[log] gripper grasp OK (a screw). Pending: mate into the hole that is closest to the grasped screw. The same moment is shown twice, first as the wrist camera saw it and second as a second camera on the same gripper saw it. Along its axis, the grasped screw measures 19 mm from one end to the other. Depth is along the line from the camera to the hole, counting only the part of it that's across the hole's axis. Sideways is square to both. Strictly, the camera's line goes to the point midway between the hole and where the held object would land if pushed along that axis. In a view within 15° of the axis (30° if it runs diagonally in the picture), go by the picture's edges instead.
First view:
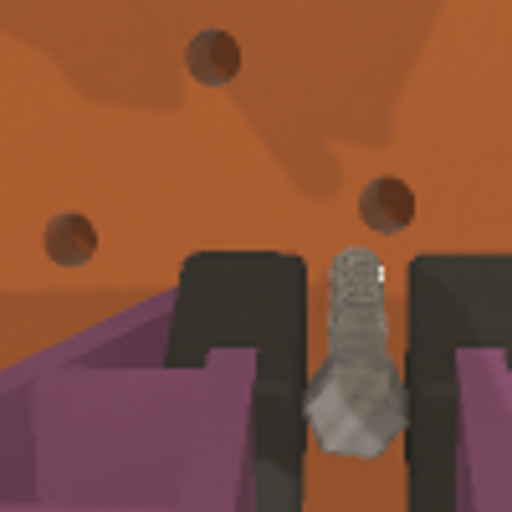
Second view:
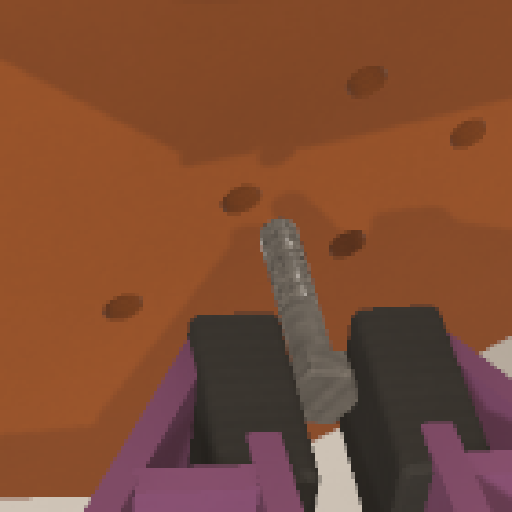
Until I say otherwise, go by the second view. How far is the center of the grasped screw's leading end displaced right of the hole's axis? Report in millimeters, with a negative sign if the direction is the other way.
1.5

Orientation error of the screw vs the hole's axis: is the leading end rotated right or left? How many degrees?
Right, 5 degrees

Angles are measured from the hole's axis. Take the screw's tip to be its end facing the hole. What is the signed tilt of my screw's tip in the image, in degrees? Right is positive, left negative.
5°

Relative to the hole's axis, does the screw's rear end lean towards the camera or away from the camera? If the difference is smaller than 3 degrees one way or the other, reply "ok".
Towards

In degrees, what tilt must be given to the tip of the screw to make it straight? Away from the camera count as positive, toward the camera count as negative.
-17°
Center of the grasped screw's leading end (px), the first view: (357, 271)
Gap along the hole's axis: 6.4 mm
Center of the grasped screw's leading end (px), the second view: (278, 233)
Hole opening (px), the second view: (241, 199)
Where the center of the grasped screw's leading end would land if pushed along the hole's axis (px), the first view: (380, 257)
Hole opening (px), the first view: (387, 205)
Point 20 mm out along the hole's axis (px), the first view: (308, 243)
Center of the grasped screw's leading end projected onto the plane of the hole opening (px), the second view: (250, 172)

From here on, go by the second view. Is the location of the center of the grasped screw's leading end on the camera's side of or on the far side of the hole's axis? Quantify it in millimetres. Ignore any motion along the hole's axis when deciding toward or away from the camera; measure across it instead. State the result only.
Camera's side, 2.7 mm
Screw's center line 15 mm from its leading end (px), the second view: (312, 359)
